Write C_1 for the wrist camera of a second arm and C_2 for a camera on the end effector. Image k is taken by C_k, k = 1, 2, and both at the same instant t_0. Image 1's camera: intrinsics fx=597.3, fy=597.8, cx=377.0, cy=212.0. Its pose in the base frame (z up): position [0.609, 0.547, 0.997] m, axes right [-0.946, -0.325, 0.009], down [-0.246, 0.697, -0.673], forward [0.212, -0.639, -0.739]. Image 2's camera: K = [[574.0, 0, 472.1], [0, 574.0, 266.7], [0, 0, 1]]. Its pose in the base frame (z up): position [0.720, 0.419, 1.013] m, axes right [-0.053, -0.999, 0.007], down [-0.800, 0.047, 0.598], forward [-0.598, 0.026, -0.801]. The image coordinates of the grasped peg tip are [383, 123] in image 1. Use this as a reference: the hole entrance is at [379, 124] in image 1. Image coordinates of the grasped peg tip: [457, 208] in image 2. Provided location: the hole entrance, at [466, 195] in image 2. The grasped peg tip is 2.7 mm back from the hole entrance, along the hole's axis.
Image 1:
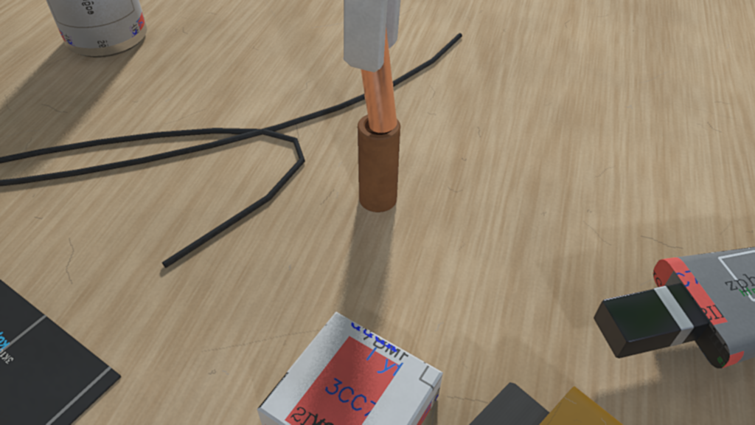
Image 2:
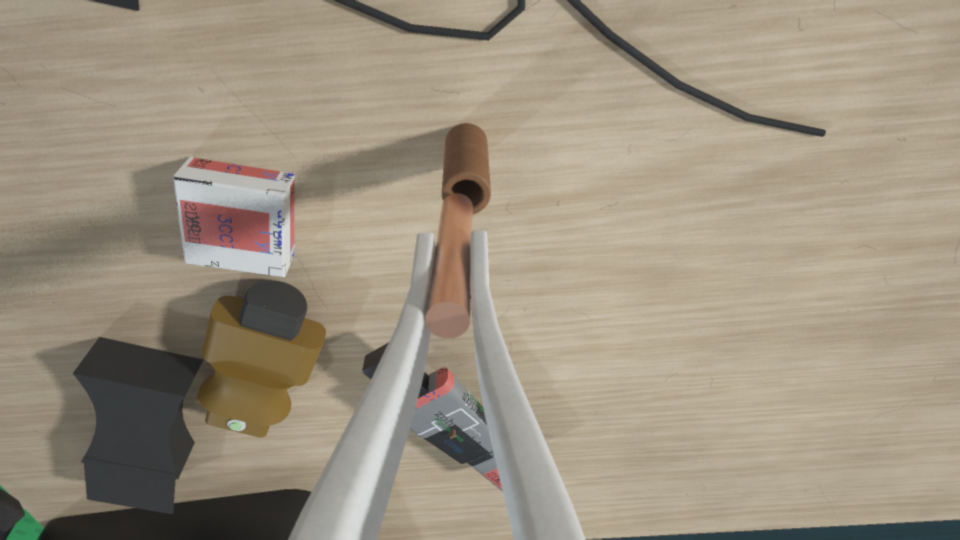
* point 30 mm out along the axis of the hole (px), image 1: [380, 28]
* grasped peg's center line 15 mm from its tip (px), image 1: [376, 77]
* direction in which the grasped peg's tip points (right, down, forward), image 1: [0.11, 0.69, 0.71]
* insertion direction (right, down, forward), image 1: [-0.01, 0.67, 0.74]
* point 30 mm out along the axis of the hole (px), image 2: [466, 268]
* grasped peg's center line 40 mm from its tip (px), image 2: [449, 296]
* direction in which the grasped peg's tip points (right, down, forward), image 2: [0.01, -0.49, 0.87]
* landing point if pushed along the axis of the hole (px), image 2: [457, 202]
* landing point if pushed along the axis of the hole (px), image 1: [383, 131]

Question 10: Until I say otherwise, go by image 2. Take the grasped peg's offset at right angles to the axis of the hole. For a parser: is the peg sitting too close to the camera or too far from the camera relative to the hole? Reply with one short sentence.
It is too far from the camera.

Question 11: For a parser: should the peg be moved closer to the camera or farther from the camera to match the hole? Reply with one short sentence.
It should be moved closer to the camera.

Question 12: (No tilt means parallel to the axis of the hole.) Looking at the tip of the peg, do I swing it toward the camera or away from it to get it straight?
Toward

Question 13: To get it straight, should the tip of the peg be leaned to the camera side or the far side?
Lean it 7° to the camera side.

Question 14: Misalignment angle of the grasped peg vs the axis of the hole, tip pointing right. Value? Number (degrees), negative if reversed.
1

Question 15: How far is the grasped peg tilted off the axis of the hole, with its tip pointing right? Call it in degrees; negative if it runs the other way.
1
